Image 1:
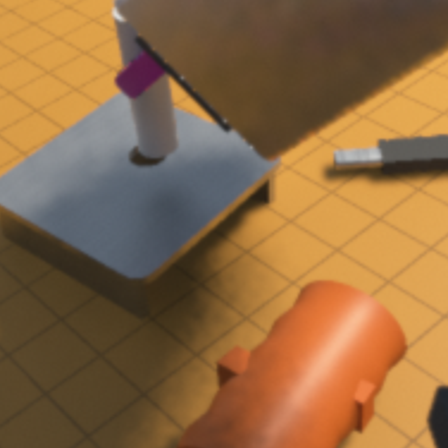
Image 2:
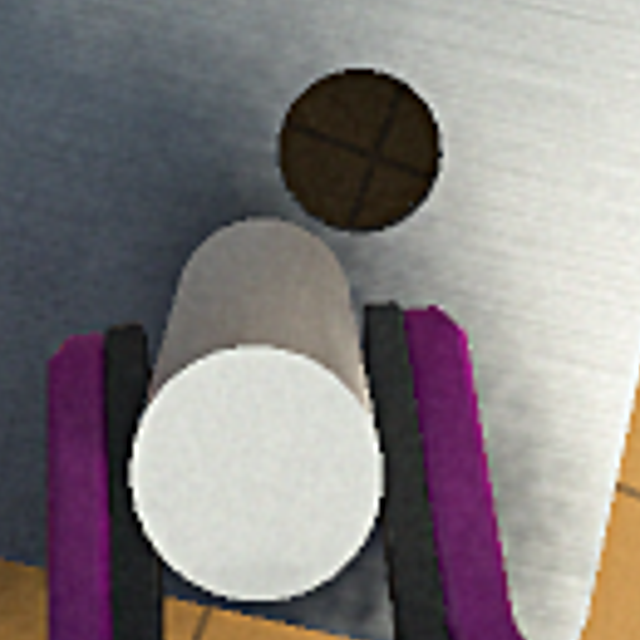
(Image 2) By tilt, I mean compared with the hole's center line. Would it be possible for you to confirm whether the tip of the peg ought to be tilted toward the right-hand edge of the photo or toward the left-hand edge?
It ought to be tilted toward the left-hand edge.
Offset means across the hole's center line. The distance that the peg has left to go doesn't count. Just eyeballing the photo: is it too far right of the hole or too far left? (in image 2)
It's too far left.
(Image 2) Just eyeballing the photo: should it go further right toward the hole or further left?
It should go further right.
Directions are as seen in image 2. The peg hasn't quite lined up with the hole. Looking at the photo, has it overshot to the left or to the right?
It has overshot to the left.
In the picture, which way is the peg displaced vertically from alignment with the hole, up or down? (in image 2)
Down
